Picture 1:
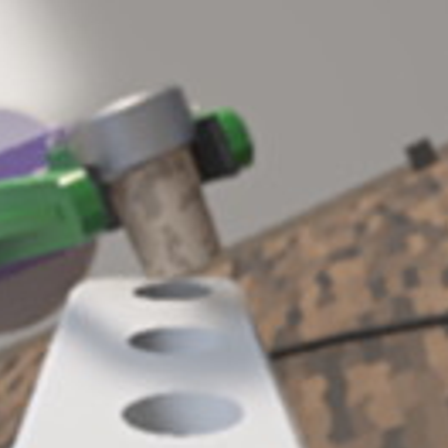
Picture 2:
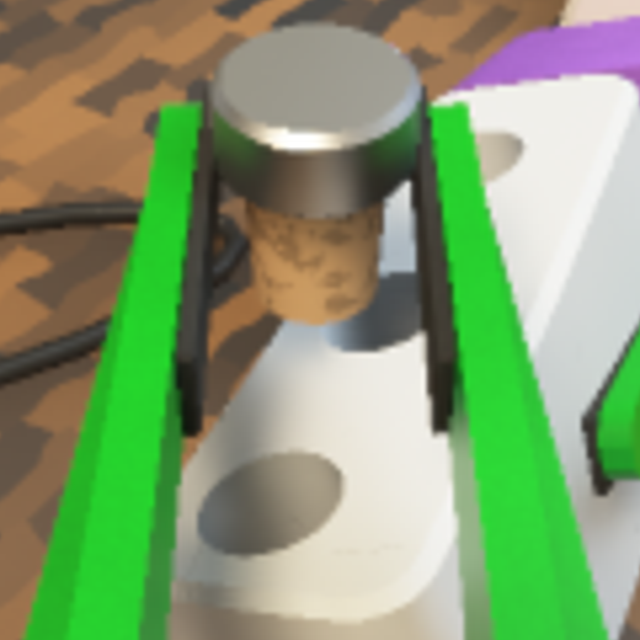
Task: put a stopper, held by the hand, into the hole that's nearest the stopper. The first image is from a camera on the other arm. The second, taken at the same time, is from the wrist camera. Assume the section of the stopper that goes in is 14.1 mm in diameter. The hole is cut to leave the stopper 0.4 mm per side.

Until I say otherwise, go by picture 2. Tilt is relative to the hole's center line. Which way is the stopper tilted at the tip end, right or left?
Left
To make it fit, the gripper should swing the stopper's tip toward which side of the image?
Right
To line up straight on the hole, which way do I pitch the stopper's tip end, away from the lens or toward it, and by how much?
Toward the lens, 15°
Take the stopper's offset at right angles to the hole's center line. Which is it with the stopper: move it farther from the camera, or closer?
Move it farther from the camera, 5.1 mm.
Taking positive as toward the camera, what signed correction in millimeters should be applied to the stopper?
-5.1 mm
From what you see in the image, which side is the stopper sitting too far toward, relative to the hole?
The left
